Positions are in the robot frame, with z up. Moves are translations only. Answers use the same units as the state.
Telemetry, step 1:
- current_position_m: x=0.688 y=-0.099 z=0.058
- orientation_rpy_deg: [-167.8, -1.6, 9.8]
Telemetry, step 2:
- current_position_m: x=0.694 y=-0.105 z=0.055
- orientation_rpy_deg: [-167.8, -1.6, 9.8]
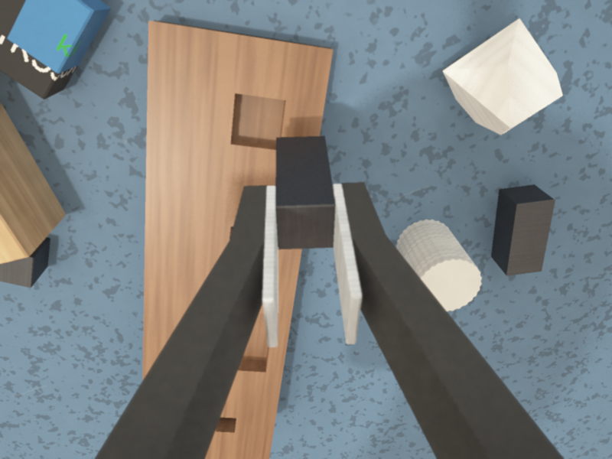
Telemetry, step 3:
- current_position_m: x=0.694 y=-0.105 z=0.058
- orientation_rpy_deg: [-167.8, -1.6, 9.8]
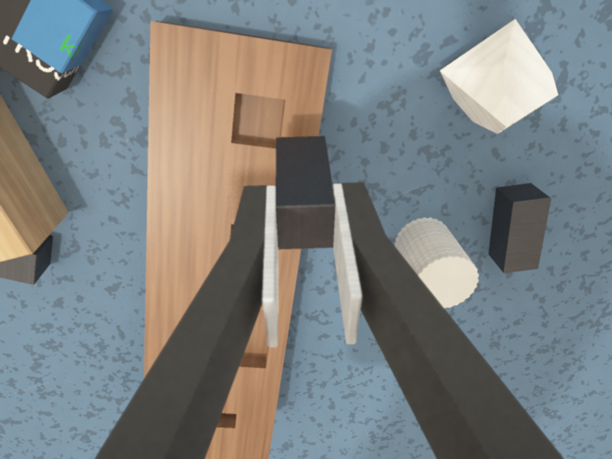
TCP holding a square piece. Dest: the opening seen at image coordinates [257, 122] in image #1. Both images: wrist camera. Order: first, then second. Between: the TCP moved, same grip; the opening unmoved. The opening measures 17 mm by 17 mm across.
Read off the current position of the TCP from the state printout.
x=0.694 y=-0.105 z=0.058
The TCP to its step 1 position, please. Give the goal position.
x=0.688 y=-0.099 z=0.058
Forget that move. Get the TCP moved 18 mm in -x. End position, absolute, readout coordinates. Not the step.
x=0.676 y=-0.105 z=0.058
